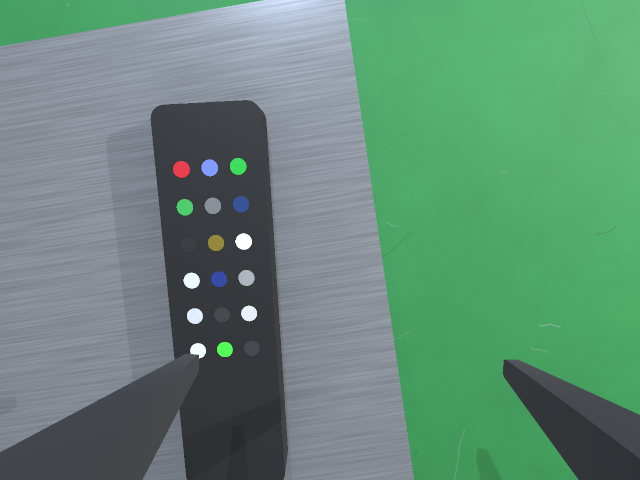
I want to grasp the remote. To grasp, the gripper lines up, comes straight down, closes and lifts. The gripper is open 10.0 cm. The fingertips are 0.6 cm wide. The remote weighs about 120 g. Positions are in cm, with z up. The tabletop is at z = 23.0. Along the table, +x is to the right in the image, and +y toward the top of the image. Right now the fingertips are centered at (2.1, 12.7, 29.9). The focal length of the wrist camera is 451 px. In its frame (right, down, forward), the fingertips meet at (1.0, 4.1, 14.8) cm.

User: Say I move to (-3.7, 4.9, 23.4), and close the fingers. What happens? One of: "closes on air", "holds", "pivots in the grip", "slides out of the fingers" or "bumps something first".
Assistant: holds

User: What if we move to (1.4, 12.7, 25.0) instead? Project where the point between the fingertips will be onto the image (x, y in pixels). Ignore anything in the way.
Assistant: (327, 318)

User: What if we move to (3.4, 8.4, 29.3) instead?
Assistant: (386, 473)

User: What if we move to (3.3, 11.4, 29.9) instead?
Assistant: (388, 402)

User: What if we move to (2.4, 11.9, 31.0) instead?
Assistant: (363, 406)
